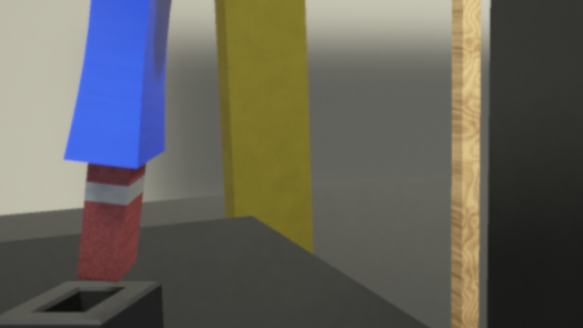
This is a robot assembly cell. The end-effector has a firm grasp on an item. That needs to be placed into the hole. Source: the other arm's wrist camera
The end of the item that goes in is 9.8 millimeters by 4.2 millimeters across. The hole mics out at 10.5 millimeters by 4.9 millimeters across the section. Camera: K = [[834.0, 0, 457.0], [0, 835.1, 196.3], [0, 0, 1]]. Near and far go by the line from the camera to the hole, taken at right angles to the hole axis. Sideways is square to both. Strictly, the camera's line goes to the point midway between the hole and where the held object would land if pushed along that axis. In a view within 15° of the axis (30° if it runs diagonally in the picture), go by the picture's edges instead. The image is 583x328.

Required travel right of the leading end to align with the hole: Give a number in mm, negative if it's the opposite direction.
-2.9
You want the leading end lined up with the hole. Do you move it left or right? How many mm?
2.9 mm left
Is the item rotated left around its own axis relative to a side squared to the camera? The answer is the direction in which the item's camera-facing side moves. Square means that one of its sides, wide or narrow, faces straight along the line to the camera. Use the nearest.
Yes
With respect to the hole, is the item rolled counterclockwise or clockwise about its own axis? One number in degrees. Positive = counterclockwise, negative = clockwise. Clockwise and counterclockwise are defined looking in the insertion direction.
11.0
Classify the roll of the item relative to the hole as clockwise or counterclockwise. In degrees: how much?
11.0° counterclockwise
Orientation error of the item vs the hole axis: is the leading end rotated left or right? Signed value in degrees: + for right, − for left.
-7.8
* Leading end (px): (108, 270)
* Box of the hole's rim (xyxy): [34, 287, 122, 311]
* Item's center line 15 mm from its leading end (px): (121, 136)
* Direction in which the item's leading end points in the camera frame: [-0.15, 0.98, 0.13]
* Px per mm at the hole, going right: 10.0
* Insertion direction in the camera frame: [0.00, 0.99, 0.13]
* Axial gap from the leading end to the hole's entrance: 3.0 mm
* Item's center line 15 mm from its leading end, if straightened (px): (100, 135)
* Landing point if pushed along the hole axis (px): (109, 296)
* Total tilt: 8.4°
